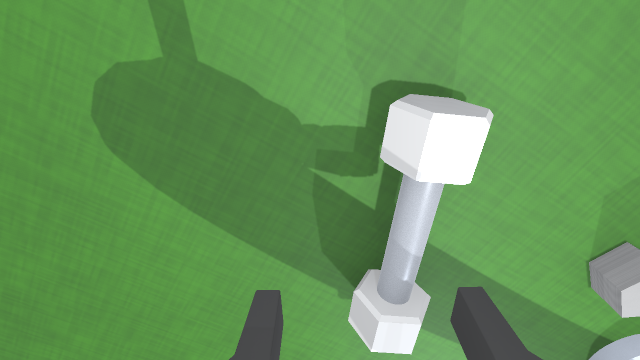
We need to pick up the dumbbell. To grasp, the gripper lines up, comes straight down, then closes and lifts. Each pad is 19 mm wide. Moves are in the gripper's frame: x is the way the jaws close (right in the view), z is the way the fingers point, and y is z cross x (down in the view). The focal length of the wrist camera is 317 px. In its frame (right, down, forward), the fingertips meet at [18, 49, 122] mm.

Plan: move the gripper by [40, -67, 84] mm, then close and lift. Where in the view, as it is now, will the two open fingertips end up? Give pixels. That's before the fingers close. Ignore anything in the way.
[365, 86] and [490, 83]

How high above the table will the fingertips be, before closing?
24 mm

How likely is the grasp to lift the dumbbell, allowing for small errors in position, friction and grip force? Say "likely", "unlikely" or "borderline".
unlikely

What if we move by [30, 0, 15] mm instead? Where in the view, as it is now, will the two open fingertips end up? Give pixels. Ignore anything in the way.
[355, 277] and [510, 275]

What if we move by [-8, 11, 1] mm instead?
[264, 324] and [428, 322]

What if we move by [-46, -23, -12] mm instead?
[127, 289] and [334, 286]
